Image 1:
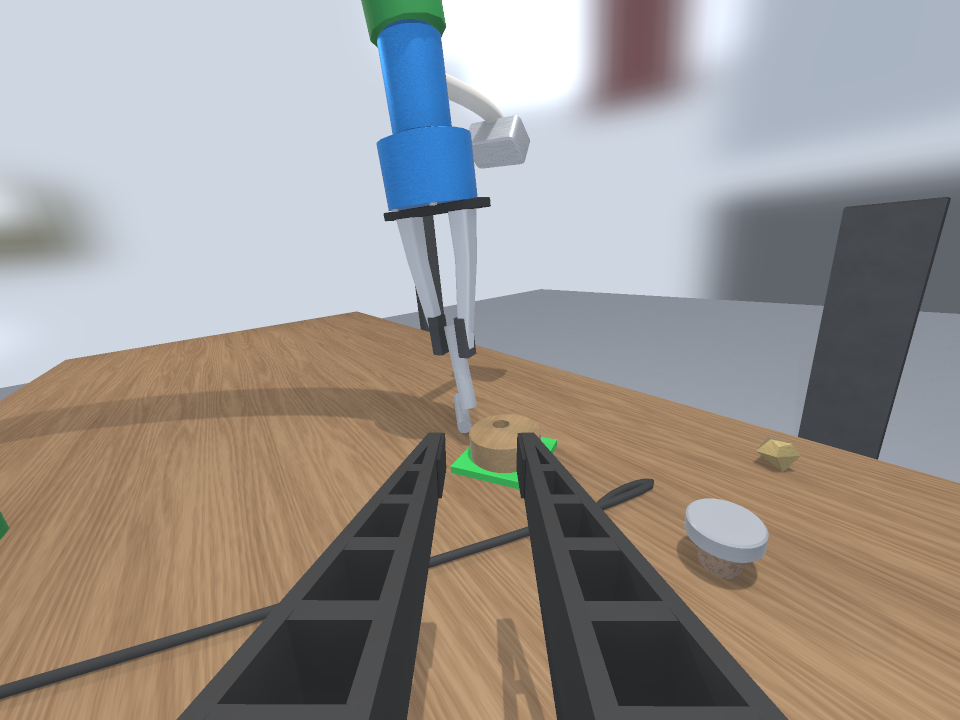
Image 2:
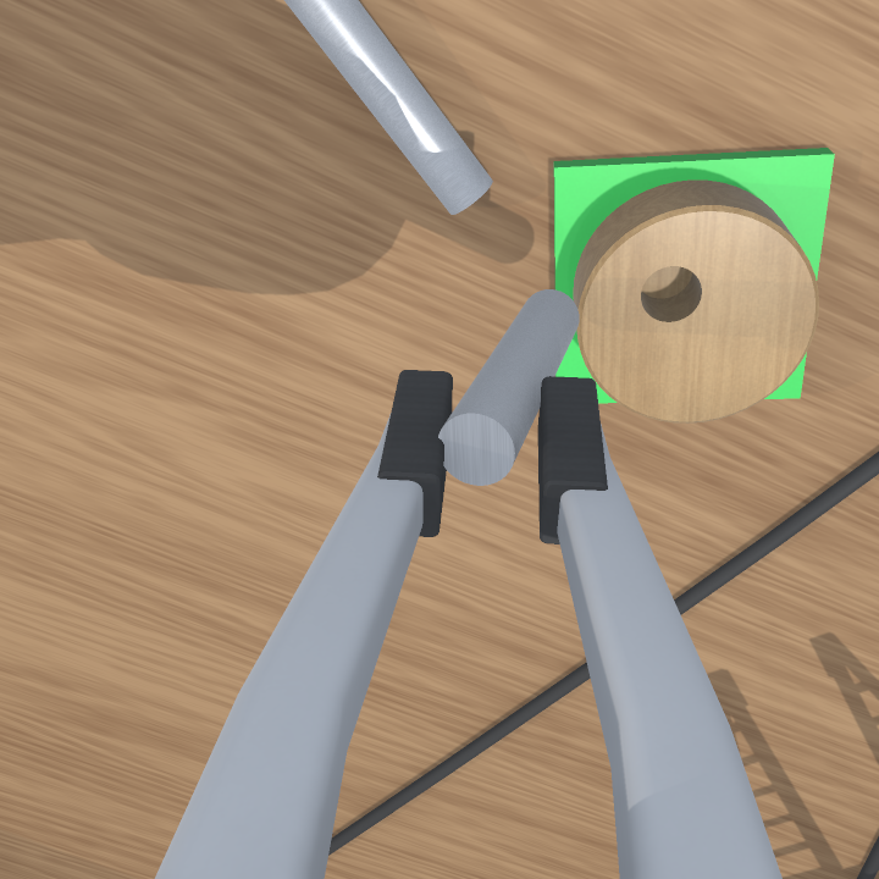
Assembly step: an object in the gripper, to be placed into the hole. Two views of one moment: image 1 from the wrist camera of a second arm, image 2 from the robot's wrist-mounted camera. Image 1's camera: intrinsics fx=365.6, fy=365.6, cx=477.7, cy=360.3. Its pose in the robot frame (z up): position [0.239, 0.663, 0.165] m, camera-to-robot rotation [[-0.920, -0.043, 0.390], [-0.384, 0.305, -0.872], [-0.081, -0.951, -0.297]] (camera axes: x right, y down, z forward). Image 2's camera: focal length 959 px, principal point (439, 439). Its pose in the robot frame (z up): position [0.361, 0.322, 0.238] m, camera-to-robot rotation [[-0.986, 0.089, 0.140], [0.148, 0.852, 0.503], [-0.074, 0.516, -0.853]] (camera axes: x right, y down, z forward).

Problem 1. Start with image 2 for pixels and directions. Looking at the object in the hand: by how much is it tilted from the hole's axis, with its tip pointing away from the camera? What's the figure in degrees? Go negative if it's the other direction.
+8

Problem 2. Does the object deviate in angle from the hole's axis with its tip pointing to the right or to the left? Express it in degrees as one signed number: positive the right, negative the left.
+10
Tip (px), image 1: (469, 406)
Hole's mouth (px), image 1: (500, 424)
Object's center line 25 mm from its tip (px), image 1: (463, 377)
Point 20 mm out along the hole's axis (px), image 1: (499, 401)
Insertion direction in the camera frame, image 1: [0.08, 0.95, 0.30]
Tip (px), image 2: (550, 317)
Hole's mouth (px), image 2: (671, 294)
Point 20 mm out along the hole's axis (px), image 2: (683, 330)
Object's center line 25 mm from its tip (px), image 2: (528, 355)
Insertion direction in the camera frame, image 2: [0.07, -0.52, 0.85]
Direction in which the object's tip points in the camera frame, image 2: [0.27, -0.42, 0.86]
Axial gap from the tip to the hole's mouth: 11.3 mm
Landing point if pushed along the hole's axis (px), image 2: (549, 297)
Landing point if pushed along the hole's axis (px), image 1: (470, 419)
